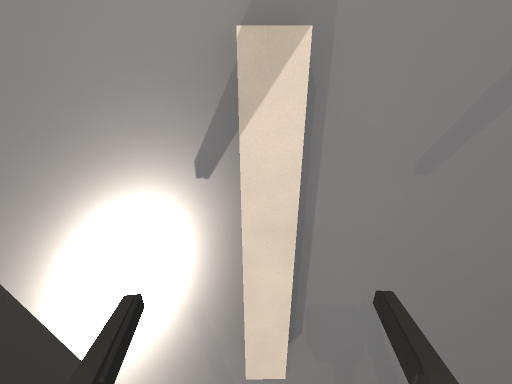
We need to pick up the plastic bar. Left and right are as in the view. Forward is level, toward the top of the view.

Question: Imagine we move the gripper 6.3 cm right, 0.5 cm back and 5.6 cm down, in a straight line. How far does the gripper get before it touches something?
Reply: About 5.5 cm

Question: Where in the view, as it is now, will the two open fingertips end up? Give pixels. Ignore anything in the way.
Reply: (281, 231) and (444, 229)

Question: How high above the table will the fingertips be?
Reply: -1.4 cm

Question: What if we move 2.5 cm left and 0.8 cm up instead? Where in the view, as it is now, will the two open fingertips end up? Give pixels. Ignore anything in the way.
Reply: (72, 316) and (317, 312)

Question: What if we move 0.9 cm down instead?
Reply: (150, 284) and (366, 280)

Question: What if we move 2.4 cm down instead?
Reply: (158, 262) and (355, 259)
